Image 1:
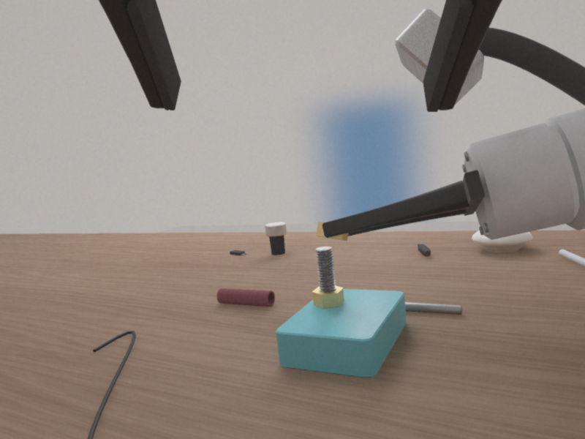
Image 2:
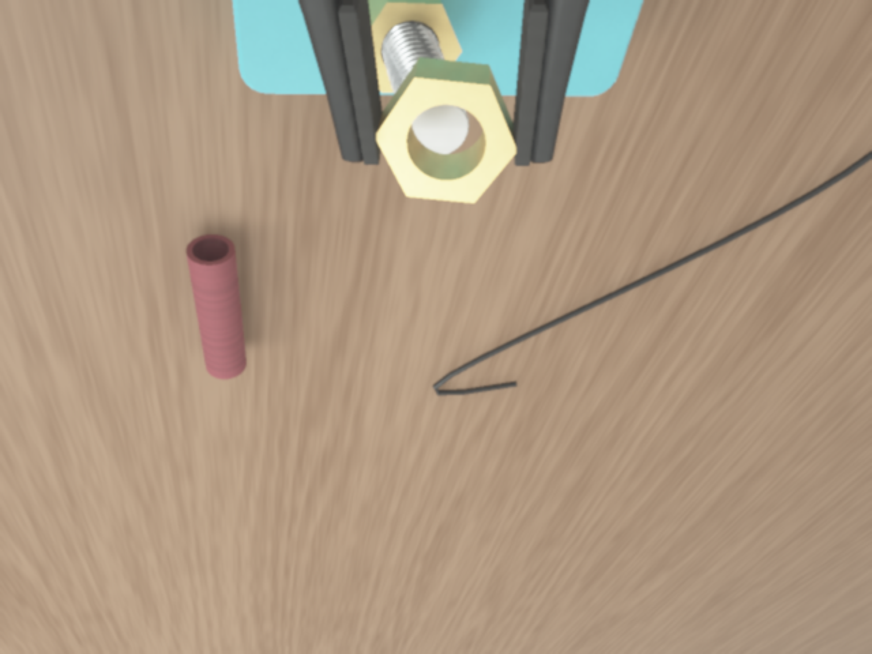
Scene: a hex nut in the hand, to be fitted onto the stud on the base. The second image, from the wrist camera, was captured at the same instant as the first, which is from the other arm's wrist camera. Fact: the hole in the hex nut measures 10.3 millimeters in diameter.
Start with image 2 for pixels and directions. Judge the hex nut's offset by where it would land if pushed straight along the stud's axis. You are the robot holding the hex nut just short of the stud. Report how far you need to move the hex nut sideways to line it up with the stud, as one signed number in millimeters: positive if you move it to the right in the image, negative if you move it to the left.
-1.9 mm
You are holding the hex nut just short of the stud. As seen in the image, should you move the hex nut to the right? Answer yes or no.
No
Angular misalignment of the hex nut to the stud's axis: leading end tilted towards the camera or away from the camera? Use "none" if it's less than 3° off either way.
Away
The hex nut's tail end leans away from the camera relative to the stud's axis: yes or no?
No
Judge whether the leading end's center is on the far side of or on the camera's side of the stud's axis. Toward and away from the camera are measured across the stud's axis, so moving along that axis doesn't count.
Camera's side
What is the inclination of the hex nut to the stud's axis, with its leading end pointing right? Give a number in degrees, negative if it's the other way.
9
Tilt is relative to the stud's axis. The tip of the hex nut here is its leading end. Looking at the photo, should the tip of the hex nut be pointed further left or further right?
It should be pointed further left.
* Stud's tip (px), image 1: (323, 248)
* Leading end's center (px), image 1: (331, 238)
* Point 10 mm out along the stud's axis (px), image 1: (322, 231)
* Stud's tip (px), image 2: (438, 130)
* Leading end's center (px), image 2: (448, 119)
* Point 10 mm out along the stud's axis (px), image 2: (451, 170)
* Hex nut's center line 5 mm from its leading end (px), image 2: (447, 133)
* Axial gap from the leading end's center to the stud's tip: 5.6 mm
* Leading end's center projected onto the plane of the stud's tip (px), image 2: (440, 97)
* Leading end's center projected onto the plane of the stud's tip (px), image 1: (332, 248)
